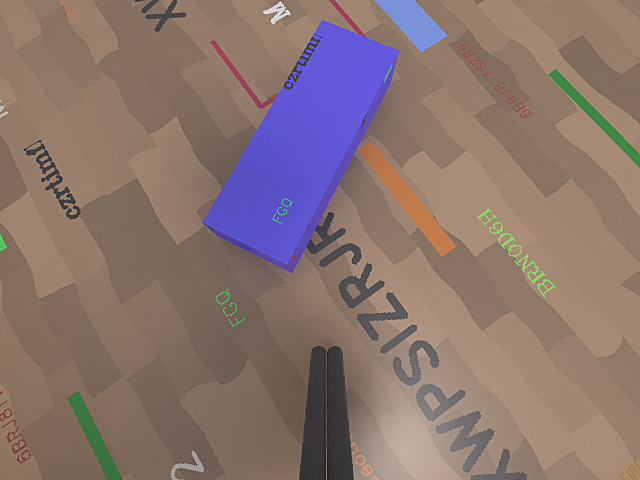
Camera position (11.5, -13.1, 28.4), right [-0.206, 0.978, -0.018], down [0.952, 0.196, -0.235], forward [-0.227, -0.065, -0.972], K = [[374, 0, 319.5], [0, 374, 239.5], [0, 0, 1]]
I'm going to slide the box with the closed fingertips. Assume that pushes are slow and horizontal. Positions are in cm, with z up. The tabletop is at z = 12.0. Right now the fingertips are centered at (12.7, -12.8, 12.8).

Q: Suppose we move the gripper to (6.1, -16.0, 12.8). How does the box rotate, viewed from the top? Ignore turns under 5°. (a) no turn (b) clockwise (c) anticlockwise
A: b
